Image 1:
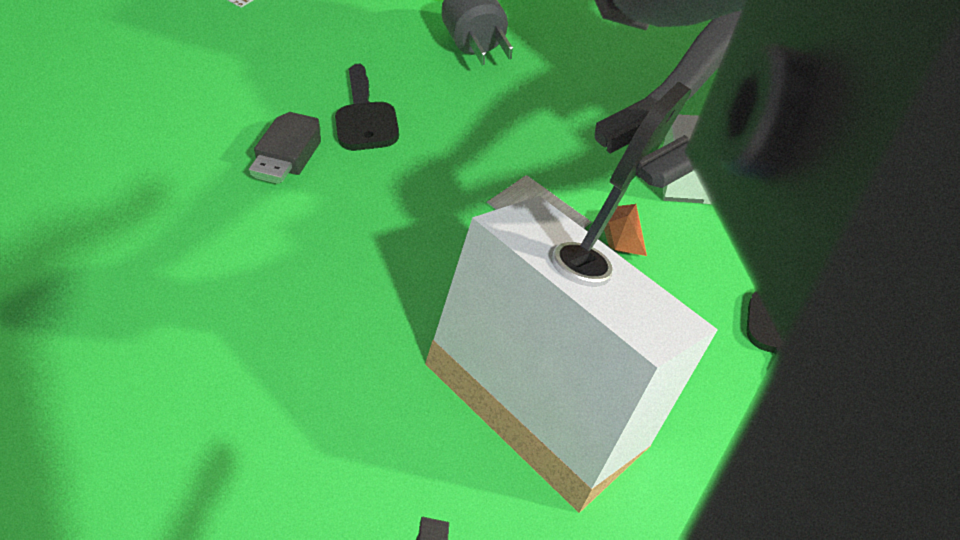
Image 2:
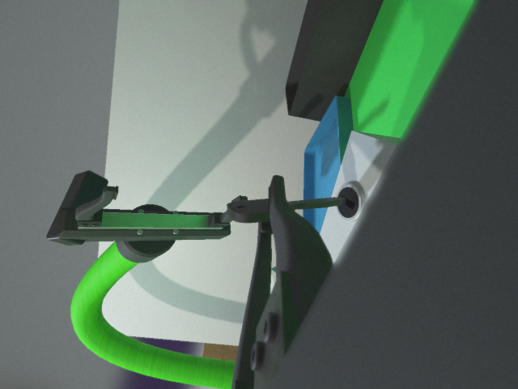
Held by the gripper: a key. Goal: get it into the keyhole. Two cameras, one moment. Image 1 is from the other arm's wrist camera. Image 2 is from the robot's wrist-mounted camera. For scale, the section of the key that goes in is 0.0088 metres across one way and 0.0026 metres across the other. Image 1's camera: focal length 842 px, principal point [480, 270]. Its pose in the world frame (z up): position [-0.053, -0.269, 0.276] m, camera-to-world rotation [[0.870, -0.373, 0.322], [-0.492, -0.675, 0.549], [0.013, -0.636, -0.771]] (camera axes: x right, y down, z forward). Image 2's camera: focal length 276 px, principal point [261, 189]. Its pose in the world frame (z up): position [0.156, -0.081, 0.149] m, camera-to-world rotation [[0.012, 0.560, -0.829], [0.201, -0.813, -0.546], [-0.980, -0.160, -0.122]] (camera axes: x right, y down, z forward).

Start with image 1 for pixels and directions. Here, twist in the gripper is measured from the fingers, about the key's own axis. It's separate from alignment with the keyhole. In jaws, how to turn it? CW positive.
+24.6°
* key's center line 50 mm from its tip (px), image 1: [665, 110]
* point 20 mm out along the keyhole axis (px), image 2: [313, 202]
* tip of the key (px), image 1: [586, 247]
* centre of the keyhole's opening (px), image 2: [347, 202]
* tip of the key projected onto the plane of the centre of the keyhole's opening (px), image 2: [350, 200]
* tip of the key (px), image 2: [344, 200]
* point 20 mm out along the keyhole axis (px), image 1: [608, 202]
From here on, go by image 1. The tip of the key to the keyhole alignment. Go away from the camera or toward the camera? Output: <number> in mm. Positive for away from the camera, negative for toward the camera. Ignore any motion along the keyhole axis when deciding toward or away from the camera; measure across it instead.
-1.8
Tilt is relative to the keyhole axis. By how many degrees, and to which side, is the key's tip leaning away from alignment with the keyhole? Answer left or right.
5.3 degrees, left
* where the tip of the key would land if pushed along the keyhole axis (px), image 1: [582, 256]
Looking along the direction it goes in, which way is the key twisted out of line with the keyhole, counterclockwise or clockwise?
It's twisted 15.4° counterclockwise out of line.
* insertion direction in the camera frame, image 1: [-0.26, 0.77, 0.58]
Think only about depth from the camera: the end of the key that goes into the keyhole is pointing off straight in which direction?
Away from the camera
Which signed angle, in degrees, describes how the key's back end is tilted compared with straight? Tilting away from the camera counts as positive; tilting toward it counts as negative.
-8.5°
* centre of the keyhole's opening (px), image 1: [583, 260]
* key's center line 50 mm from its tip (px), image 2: [240, 211]
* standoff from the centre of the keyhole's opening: 3.3 mm
